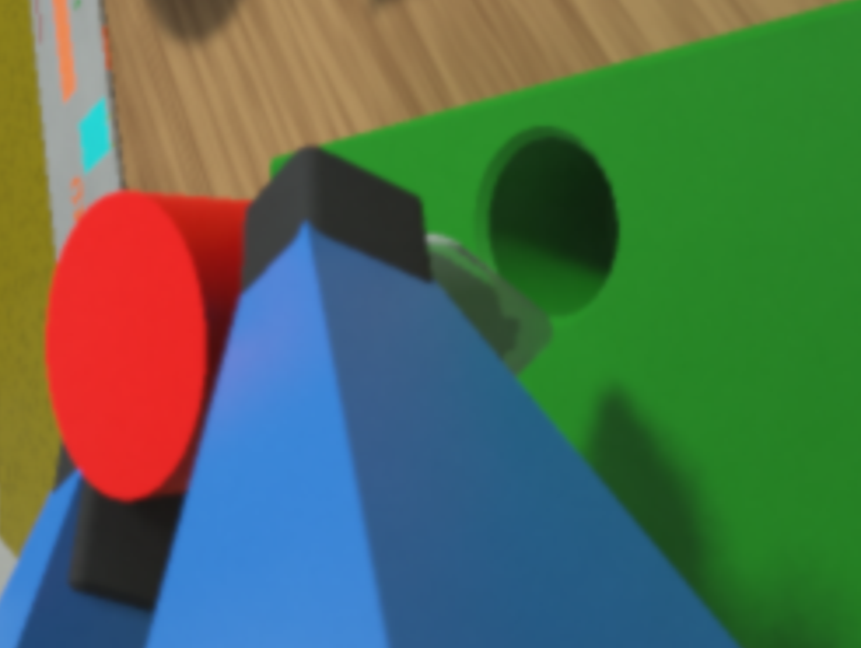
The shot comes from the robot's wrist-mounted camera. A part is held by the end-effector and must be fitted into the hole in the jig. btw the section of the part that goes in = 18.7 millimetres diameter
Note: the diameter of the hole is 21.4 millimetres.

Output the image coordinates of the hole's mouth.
(540, 227)
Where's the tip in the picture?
(533, 330)
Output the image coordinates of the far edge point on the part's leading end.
(515, 330)
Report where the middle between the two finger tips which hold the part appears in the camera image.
(222, 319)
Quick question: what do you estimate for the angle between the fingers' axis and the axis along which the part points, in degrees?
65 degrees
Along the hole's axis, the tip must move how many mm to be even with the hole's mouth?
11.2 mm
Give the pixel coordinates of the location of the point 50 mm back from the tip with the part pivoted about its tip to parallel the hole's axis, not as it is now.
(67, 375)
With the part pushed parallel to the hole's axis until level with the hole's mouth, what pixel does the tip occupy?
(611, 323)
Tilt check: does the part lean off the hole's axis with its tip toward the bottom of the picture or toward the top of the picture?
Down
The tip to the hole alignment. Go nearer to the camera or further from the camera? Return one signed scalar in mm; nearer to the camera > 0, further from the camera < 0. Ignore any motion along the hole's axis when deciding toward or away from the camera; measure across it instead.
-9.6
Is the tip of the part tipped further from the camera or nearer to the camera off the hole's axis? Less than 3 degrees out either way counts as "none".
Further
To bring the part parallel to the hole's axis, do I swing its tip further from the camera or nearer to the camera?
Nearer
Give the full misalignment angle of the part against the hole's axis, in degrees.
11 degrees
